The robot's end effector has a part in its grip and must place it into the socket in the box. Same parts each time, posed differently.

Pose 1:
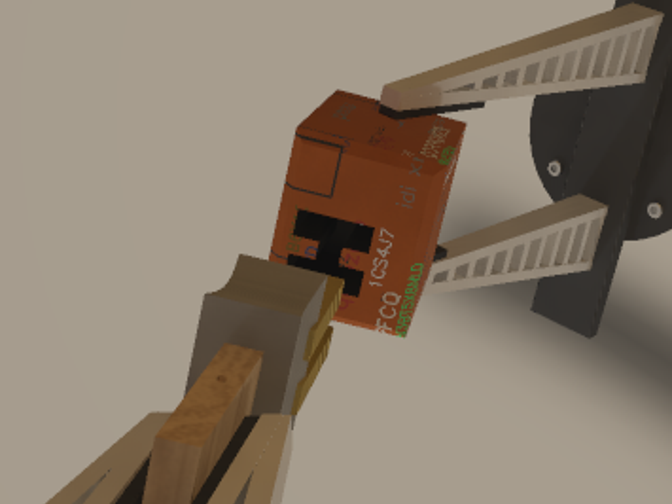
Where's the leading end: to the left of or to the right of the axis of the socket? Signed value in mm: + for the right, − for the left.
0.2
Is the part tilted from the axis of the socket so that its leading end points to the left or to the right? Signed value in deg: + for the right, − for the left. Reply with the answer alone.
0.0
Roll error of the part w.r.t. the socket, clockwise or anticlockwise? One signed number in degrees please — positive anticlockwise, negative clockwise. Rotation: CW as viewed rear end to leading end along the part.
0.0
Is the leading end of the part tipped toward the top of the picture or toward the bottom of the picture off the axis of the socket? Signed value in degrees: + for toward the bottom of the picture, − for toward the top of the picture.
0.0
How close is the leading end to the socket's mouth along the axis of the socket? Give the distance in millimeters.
24.0 mm

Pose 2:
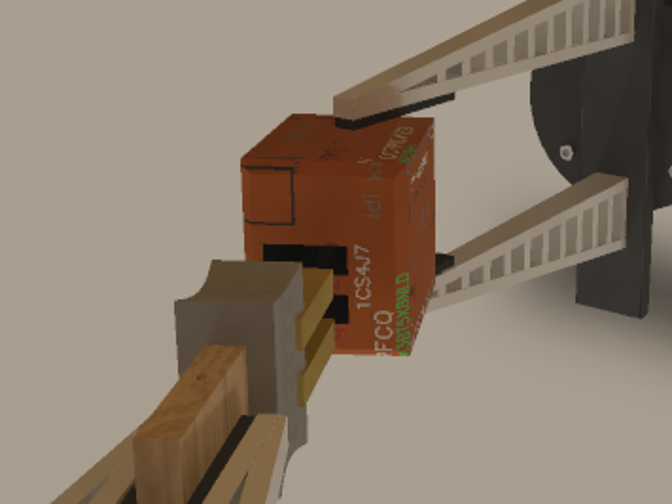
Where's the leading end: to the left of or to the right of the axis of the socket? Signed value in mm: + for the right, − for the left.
0.0
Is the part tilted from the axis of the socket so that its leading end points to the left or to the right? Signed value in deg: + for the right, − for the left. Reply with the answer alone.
0.0
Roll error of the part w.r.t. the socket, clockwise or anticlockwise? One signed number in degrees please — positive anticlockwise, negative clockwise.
0.0
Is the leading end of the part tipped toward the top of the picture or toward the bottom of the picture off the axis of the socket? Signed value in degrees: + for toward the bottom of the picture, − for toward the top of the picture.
0.0
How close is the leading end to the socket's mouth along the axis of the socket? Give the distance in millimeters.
9.2 mm

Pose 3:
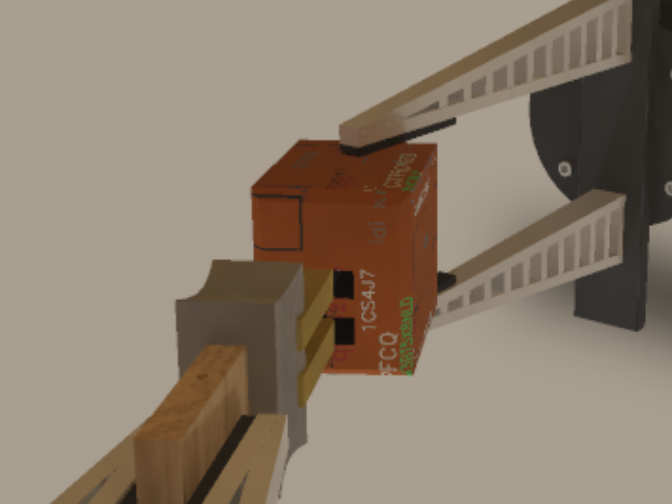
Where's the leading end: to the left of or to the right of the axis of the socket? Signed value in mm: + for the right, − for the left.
0.7
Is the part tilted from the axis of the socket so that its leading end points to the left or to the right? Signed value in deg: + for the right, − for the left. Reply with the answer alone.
0.0
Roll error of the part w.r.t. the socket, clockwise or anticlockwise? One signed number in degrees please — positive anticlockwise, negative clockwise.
-0.5
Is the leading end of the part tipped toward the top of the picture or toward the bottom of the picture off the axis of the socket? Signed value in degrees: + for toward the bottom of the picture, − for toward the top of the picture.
0.0
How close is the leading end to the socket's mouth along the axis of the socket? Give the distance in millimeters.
15.4 mm
